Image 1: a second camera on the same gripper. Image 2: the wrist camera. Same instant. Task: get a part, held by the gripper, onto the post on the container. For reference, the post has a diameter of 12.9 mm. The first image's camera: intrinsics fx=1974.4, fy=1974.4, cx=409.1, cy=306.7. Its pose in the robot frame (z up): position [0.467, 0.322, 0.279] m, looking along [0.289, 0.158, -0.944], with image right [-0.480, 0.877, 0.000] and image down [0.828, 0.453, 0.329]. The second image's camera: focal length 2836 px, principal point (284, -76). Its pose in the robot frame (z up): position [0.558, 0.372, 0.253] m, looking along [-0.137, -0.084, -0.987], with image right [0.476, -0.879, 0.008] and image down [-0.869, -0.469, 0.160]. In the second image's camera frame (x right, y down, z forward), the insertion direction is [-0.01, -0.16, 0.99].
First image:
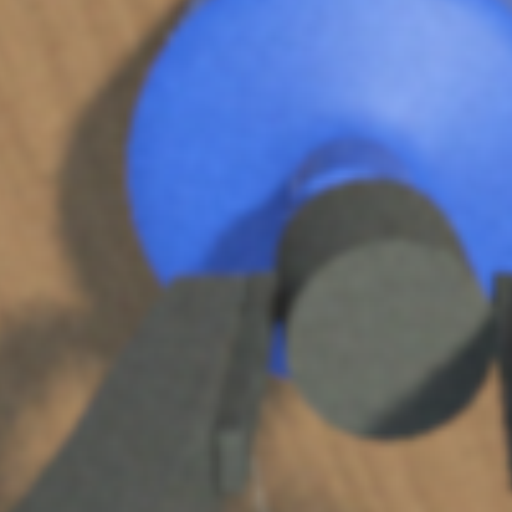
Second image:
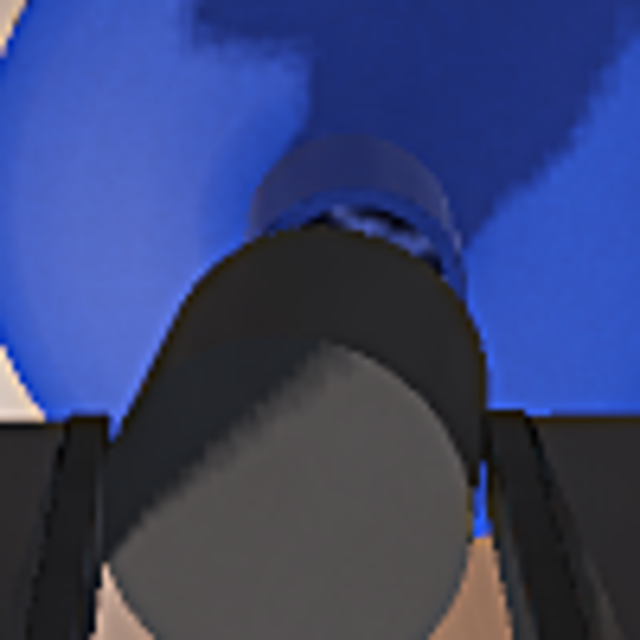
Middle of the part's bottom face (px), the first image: (368, 267)
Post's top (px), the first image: (349, 234)
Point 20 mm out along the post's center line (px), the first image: (343, 301)
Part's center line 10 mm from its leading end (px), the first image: (379, 304)
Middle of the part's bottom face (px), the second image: (325, 383)
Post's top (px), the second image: (355, 296)
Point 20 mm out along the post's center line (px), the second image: (368, 410)
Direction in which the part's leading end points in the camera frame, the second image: [0.11, -0.16, 0.98]
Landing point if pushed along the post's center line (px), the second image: (320, 310)
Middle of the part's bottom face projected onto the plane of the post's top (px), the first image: (370, 225)

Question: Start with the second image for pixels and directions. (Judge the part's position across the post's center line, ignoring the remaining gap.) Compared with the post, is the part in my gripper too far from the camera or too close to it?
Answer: It's too far from the camera.

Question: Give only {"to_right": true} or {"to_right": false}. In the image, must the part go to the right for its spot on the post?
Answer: {"to_right": true}

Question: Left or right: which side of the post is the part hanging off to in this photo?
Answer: left
